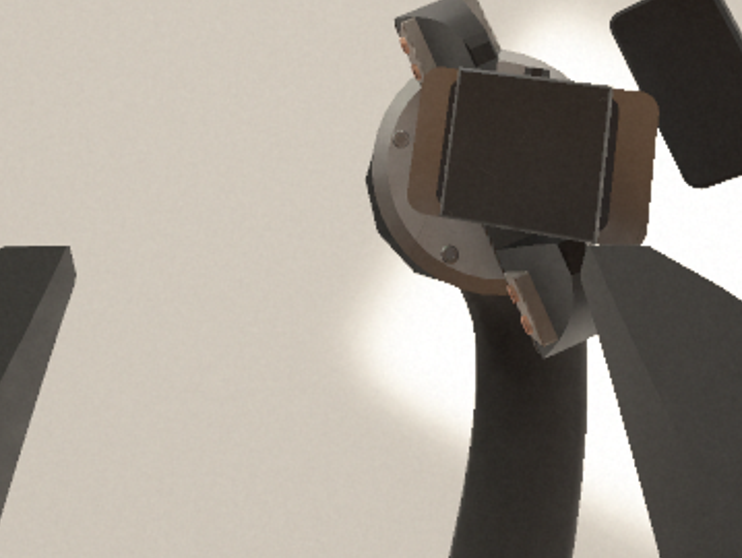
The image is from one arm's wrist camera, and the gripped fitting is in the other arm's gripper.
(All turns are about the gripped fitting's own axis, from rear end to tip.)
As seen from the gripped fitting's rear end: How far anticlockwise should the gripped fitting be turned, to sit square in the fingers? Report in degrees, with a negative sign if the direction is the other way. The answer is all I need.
-32
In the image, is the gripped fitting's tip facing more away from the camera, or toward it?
Toward
